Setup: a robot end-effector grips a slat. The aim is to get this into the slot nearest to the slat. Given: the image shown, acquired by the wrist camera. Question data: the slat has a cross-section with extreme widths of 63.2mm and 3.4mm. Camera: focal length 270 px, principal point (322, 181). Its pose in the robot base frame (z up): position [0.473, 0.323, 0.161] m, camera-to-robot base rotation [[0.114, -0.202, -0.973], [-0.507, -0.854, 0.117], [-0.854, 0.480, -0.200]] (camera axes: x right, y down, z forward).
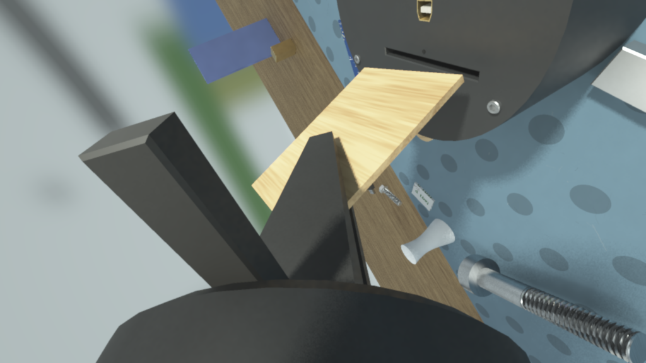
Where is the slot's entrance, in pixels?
(424, 61)
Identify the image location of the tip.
(406, 73)
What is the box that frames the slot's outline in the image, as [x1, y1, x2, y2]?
[385, 48, 478, 81]
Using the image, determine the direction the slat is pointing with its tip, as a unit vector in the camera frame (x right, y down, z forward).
[0.68, -0.73, 0.10]
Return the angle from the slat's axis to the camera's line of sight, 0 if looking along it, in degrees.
57.6°
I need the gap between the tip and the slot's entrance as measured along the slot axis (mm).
13.0 mm
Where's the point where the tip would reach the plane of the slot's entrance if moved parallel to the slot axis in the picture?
(426, 63)
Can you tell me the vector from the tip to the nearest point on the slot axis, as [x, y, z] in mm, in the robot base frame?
[-0.8, 1.3, 0.0]
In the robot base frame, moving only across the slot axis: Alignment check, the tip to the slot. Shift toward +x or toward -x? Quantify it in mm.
-x, 0.8 mm
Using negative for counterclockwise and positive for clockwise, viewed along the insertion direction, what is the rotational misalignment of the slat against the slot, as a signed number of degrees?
-6.3°
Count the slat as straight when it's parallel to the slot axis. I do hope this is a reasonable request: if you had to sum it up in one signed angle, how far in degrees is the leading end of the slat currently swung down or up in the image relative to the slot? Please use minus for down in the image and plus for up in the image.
+18.5°
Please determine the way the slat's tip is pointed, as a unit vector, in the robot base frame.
[0.13, 0.29, -0.95]
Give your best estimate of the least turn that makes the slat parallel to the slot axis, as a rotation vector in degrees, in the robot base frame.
[-17, 8, 0]
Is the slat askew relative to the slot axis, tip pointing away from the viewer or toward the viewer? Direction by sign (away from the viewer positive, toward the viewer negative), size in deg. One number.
-1.4
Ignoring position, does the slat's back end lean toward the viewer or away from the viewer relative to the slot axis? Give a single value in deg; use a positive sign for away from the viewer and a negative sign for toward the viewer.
1.4
